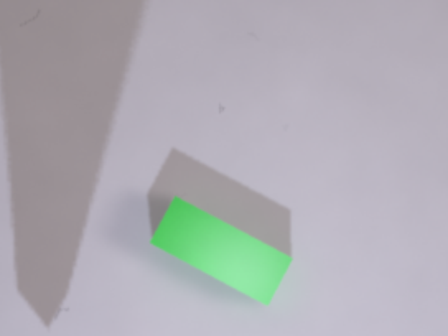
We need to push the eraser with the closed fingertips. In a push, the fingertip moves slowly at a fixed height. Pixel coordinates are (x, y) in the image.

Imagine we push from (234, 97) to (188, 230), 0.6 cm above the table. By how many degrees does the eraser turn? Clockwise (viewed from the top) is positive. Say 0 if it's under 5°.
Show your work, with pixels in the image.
In the image, it goes mostly down.
The center of mass is at (221, 251).
The push's line passes left of the center of mass.
Pushing down, left of the center of mass, turns it counterclockwise.
Answer: -27
